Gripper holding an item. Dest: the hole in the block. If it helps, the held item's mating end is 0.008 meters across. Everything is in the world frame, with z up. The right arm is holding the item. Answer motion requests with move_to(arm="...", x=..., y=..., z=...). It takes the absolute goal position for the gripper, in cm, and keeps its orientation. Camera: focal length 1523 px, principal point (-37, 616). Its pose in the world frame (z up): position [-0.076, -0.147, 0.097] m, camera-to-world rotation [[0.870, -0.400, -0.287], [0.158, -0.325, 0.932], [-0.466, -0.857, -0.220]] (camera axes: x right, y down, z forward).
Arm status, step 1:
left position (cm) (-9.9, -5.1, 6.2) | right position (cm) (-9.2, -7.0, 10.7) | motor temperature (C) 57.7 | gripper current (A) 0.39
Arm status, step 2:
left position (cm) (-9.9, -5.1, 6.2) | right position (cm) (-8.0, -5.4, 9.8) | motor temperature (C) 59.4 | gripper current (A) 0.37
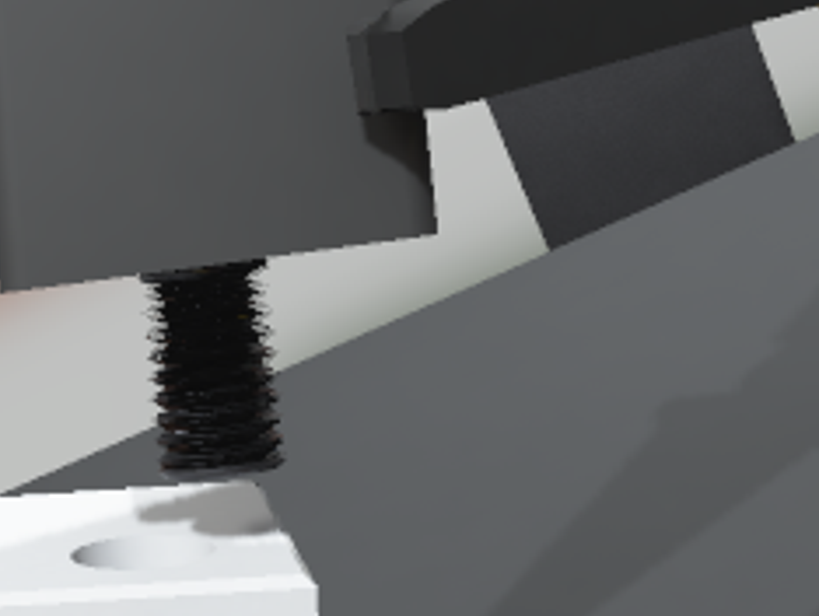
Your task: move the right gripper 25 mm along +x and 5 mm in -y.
move_to(arm="right", x=-5.5, y=-5.9, z=9.8)
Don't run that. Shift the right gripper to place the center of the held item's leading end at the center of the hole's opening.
move_to(arm="right", x=-8.7, y=-5.5, z=9.6)
